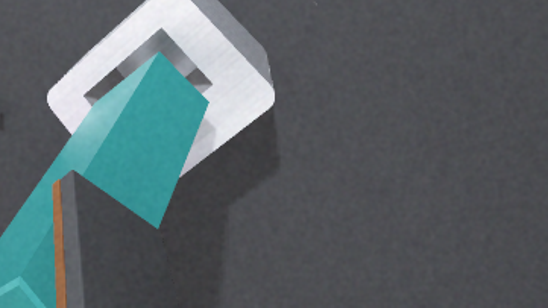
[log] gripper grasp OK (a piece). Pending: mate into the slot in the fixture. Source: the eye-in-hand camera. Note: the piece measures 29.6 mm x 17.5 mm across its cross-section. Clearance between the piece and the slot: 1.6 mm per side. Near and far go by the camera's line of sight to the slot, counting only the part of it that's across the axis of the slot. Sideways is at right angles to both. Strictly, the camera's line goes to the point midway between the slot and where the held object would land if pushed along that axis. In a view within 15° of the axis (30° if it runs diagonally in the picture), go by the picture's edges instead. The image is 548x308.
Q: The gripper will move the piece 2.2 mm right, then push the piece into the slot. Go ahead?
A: No. That move goes the wrong way. Swing the piece's rear end 3° right and 20° to the near side, pivoting on its leading end. Move the piece 2.2 mm left. Then slide it straight in.
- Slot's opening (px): (145, 90)
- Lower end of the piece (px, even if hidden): (149, 101)
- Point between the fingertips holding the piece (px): (35, 265)
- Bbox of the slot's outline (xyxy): [82, 27, 213, 152]
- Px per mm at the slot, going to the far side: 3.3
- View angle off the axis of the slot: 21°
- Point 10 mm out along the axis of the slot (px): (139, 102)
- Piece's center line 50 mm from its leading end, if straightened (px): (109, 191)
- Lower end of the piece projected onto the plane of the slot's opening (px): (153, 90)
